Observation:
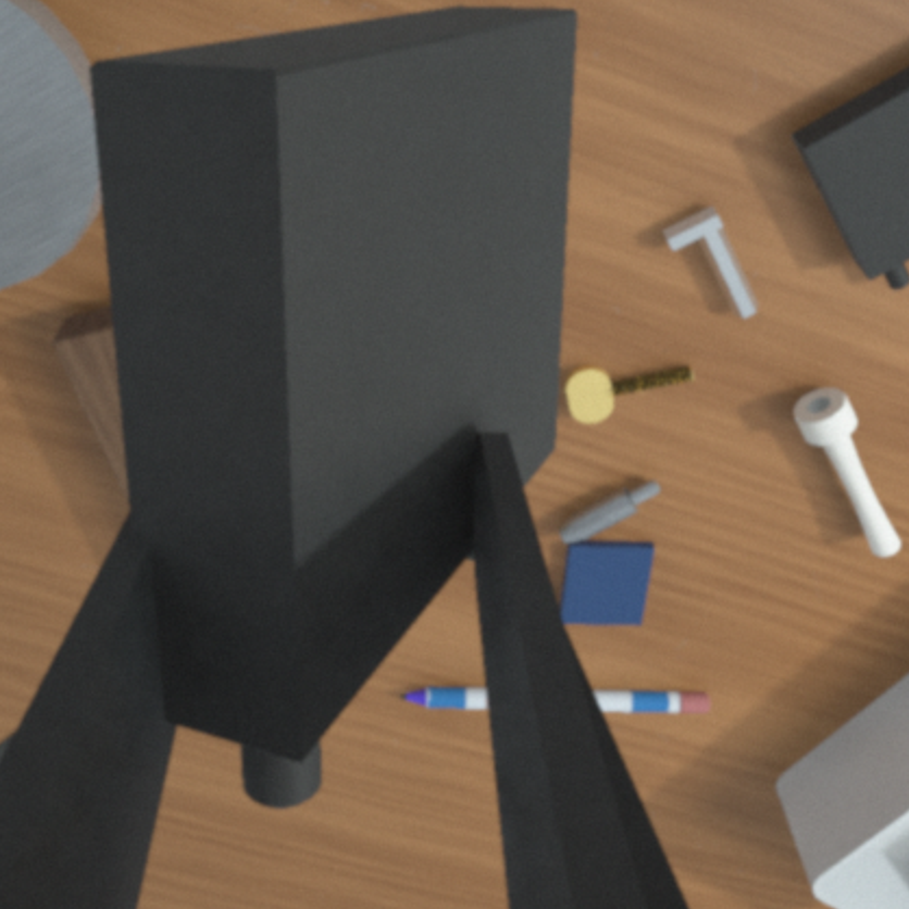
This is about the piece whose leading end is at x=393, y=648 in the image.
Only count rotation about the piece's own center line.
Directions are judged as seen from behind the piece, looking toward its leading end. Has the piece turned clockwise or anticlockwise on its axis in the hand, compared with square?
Clockwise
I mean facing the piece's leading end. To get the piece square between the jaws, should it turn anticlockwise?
No
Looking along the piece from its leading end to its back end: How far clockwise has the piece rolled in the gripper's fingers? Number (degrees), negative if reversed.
-25
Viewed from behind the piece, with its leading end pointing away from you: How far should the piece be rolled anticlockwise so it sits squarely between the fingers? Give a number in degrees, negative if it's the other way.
25
